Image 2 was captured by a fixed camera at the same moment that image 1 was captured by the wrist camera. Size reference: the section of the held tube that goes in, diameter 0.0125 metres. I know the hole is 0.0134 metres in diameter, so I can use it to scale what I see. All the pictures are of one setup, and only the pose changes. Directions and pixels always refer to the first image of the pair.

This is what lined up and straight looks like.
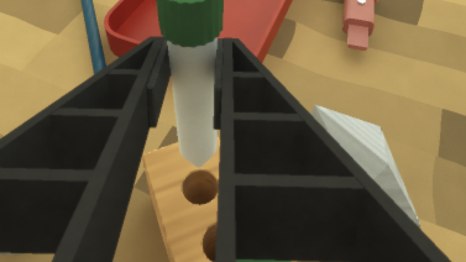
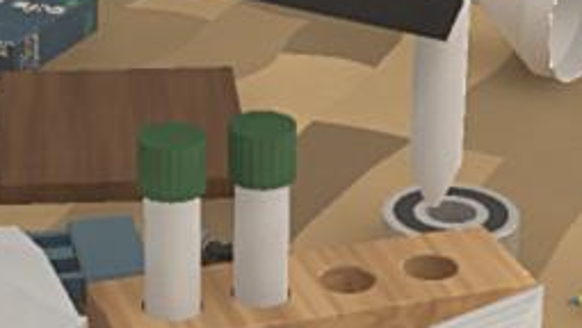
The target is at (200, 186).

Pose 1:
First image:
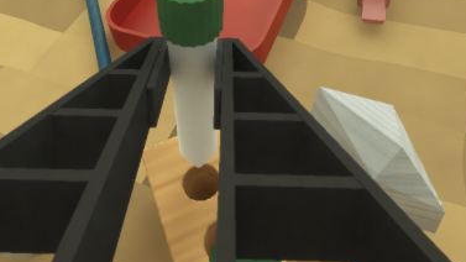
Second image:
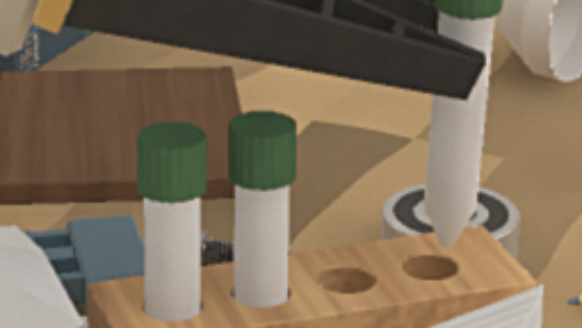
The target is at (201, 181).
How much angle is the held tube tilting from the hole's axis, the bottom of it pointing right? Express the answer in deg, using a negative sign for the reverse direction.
-6

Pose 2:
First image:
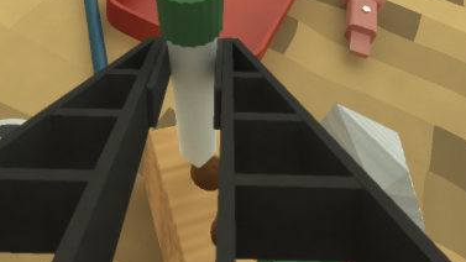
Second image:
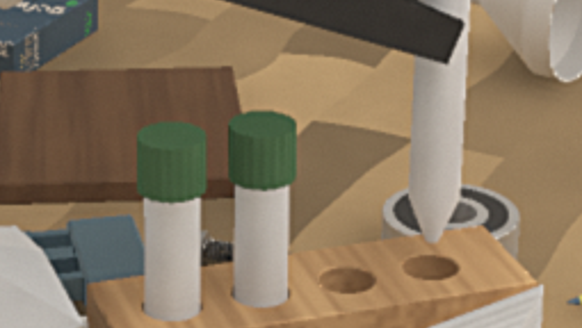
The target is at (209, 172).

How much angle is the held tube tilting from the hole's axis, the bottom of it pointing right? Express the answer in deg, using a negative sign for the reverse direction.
10

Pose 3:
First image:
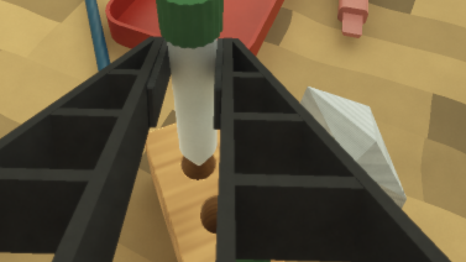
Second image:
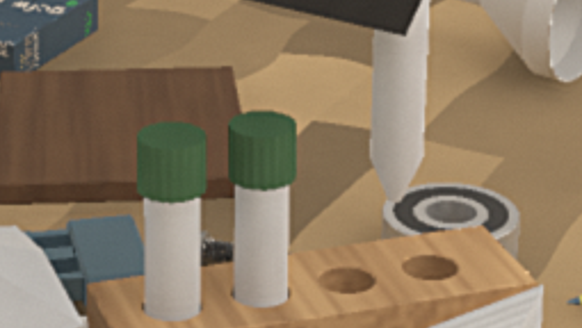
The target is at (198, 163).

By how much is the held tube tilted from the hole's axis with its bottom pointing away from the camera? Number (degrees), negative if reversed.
0

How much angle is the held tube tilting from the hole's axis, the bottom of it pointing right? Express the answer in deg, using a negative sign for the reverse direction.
0

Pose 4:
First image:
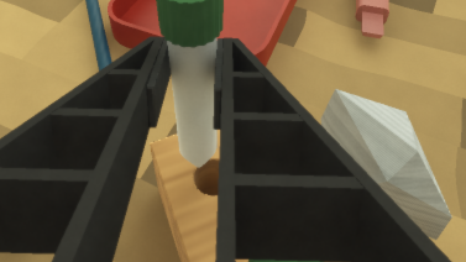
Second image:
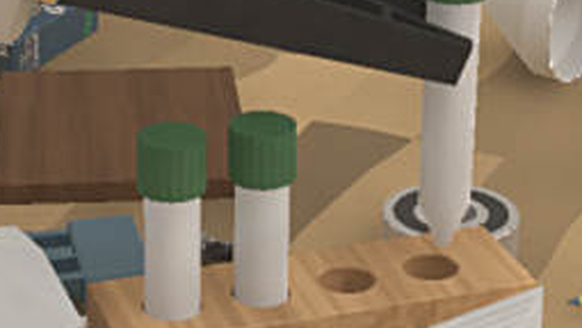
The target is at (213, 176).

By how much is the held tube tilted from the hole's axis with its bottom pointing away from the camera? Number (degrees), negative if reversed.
0

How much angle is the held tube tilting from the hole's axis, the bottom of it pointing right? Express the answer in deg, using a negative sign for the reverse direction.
0
